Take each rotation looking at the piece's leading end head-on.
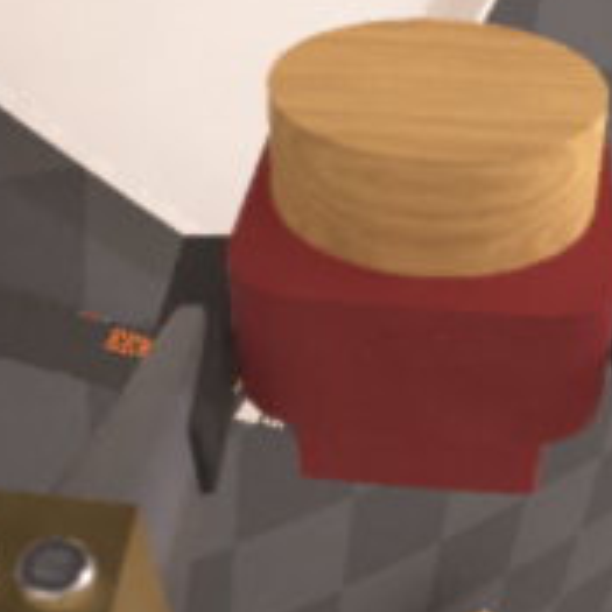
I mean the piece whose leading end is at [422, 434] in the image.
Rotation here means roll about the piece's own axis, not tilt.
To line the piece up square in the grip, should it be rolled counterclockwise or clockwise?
clockwise

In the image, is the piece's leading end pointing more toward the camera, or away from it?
away

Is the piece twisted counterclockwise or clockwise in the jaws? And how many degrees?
4° counterclockwise
